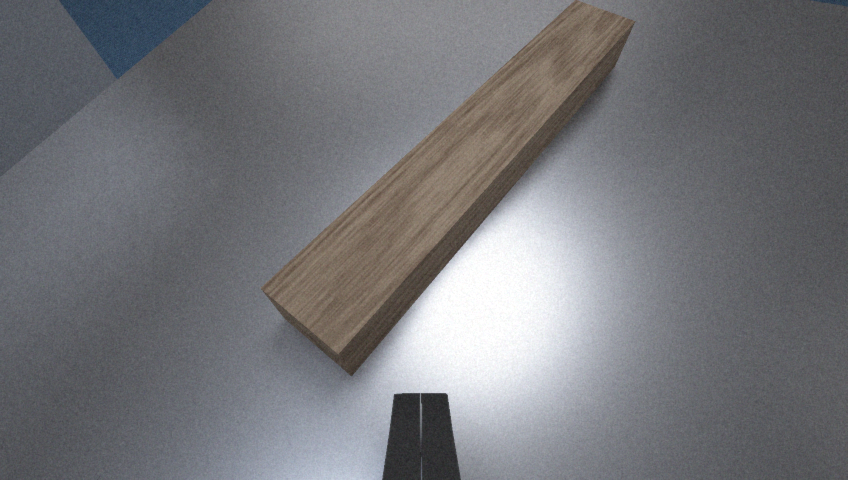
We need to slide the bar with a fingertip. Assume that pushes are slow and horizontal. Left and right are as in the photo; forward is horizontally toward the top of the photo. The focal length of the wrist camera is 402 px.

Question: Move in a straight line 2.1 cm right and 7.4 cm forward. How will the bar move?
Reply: It slides, and turns clockwise by about 10° (seen from above).

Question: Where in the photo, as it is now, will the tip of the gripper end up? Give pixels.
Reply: (483, 167)

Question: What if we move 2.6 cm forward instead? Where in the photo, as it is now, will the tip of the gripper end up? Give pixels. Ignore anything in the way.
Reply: (421, 302)

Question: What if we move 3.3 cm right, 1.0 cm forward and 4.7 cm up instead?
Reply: (641, 273)

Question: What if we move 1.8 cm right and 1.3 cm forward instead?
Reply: (493, 349)

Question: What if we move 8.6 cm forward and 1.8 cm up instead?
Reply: (421, 99)
